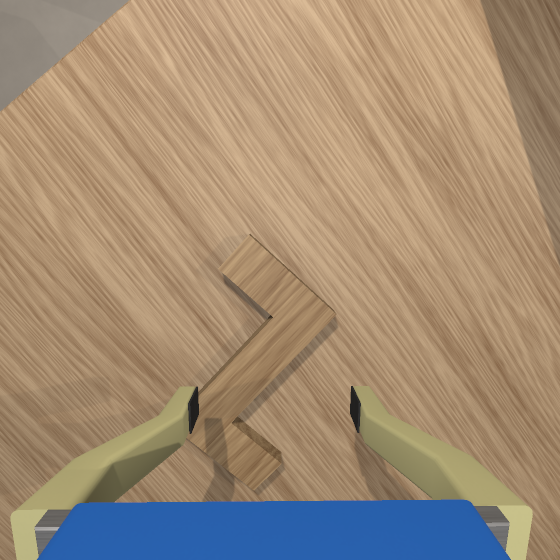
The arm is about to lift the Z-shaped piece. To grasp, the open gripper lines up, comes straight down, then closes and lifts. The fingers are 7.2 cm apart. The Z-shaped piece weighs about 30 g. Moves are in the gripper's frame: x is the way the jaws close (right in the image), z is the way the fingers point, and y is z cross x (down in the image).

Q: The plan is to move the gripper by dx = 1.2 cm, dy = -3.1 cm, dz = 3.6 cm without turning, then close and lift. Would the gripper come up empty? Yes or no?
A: No

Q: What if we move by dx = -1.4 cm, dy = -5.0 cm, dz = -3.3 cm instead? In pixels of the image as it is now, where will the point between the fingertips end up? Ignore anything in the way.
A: (234, 317)

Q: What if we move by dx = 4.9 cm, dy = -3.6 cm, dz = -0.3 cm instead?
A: (383, 329)

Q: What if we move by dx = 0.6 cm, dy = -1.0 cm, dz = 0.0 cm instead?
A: (286, 380)

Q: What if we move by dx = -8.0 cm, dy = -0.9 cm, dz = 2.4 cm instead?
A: (125, 360)

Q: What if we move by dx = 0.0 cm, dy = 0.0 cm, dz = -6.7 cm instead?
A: (274, 526)

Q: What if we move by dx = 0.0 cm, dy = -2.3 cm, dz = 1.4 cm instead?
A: (275, 344)

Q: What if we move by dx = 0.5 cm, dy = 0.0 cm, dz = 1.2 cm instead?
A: (285, 387)
